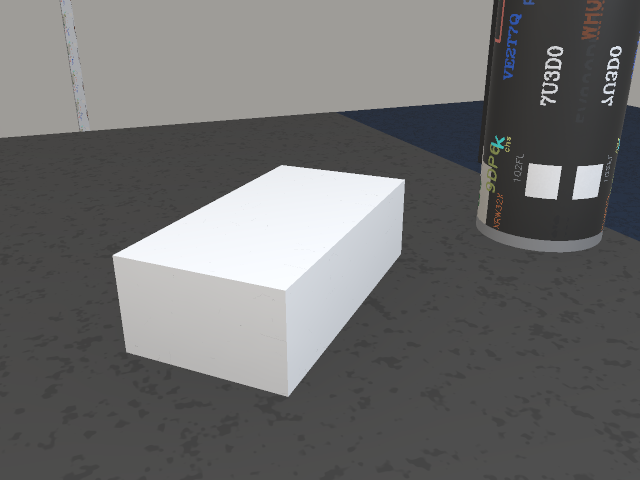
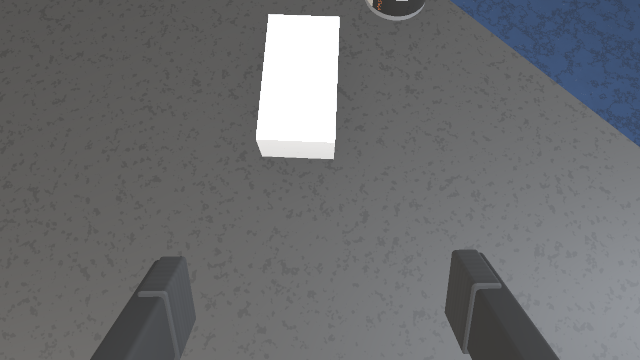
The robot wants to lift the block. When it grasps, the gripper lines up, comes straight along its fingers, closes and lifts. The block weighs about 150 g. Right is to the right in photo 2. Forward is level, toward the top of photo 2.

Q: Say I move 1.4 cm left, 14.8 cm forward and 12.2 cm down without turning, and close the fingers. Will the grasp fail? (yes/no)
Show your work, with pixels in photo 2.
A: Open fingertips: [243, 86] and [356, 83]
Their height above the table: 2.2 cm
Way in: clear.
The fingers overlap it by 2.1 cm from their tips.
Width at the pads: 5.4 cm
Once gripped, the pads press on it head-on.
Weight: about 150 g
Center of mass: [301, 86]
The pads can hold that.
Answer: no
